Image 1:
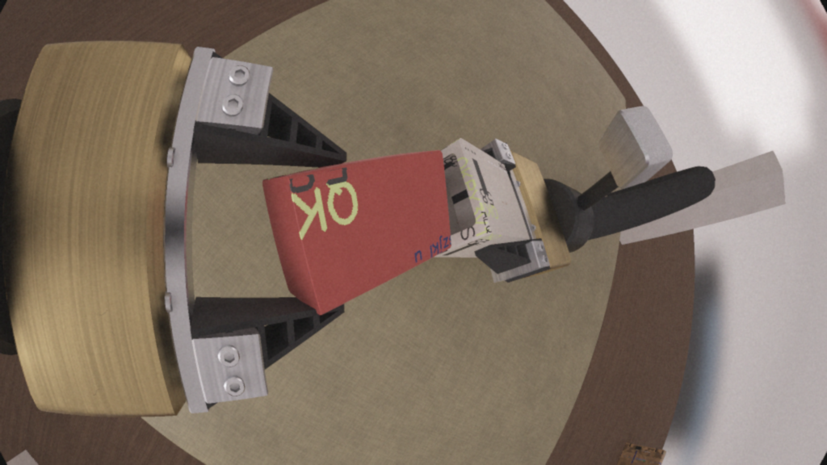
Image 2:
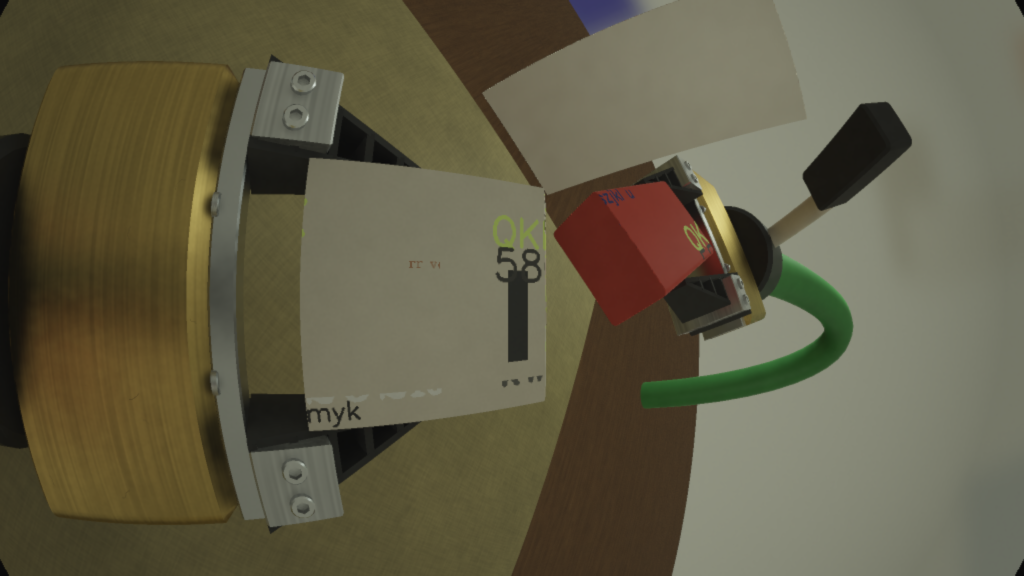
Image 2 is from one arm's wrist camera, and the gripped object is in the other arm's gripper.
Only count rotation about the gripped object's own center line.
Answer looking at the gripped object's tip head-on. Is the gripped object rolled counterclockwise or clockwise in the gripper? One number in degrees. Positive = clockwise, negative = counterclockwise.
-7

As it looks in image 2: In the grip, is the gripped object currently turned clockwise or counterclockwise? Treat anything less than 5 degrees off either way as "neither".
counterclockwise
